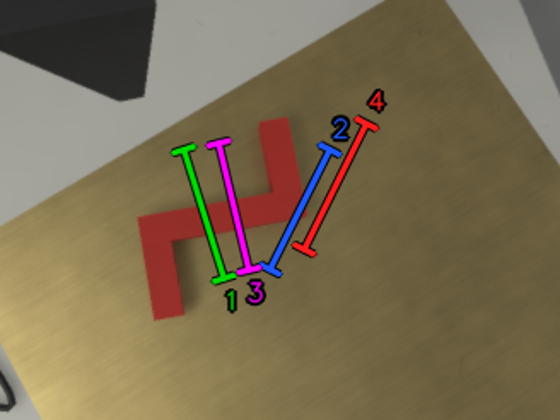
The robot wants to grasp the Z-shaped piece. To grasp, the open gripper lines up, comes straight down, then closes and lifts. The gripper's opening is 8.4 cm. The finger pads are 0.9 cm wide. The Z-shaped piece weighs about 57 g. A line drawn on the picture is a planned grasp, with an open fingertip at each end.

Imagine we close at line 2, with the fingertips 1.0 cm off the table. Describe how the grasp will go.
It slips out as the fingers close.
